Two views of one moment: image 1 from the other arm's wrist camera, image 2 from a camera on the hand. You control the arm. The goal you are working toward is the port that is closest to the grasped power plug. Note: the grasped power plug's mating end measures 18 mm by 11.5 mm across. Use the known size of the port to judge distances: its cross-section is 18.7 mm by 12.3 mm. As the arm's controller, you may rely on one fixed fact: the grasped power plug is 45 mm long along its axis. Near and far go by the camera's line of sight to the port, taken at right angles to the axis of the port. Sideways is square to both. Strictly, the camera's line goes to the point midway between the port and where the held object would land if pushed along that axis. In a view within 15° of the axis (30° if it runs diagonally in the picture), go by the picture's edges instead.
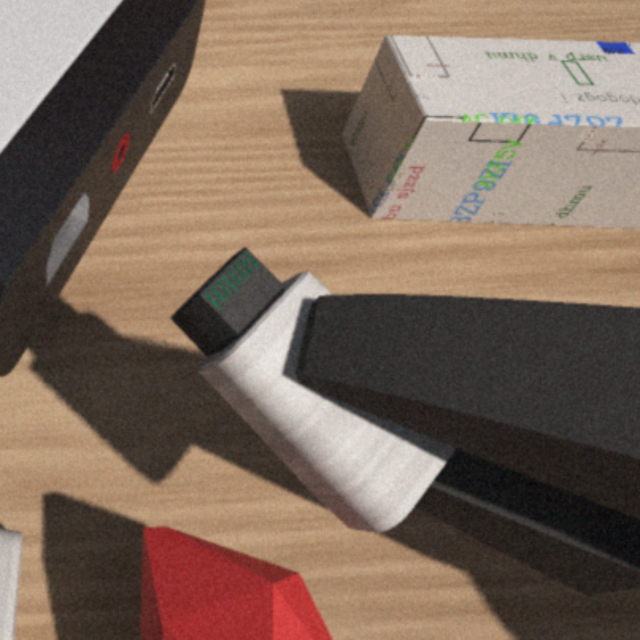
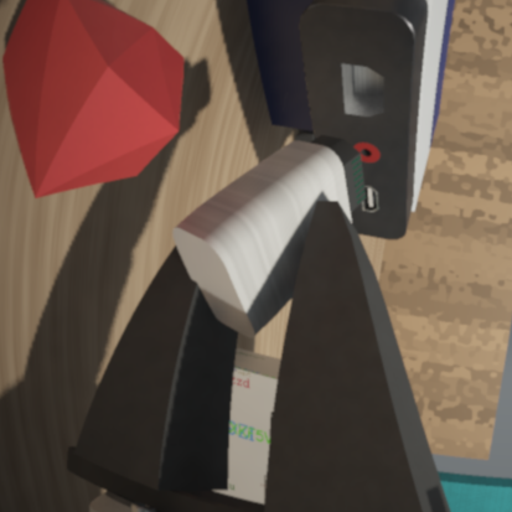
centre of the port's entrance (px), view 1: (68, 234)
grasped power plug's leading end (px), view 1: (211, 278)
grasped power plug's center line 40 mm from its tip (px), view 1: (383, 454)
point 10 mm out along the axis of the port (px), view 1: (115, 254)
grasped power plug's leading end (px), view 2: (345, 171)
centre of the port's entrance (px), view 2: (363, 92)
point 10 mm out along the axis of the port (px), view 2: (352, 115)
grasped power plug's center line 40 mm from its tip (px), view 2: (228, 270)
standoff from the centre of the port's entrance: 28.4 mm
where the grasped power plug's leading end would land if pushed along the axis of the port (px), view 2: (375, 96)
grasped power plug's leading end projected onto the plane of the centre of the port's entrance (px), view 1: (71, 220)

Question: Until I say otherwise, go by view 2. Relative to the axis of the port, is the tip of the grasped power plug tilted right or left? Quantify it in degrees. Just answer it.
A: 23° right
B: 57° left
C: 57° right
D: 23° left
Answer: A

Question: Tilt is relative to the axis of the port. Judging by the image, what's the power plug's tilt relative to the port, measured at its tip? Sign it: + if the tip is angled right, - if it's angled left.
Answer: 23°

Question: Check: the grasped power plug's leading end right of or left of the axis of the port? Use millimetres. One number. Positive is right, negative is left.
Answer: 3.7

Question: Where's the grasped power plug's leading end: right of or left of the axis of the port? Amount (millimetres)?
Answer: right, 3.7 mm

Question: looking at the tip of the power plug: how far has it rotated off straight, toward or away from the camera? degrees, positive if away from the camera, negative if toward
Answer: +9°

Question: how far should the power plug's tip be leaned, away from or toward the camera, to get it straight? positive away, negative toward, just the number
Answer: -9°

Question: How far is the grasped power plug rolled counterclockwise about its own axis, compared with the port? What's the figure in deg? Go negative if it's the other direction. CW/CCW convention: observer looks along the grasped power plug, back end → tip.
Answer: 12

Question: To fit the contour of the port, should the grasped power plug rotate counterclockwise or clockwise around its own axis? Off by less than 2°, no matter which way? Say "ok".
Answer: clockwise

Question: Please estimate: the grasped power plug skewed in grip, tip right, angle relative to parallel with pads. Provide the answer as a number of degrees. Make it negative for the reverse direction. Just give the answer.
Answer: 19
